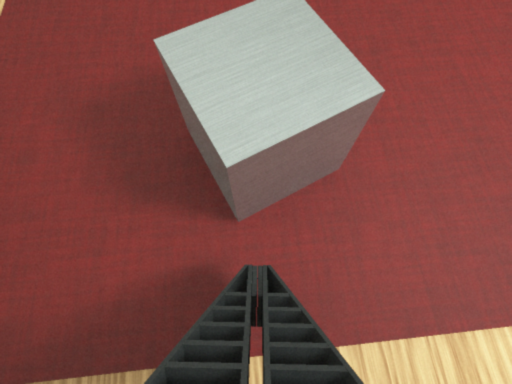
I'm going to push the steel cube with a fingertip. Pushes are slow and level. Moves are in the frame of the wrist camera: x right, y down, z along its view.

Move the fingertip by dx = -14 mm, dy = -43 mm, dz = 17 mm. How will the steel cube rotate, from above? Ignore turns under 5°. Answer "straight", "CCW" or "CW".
CW
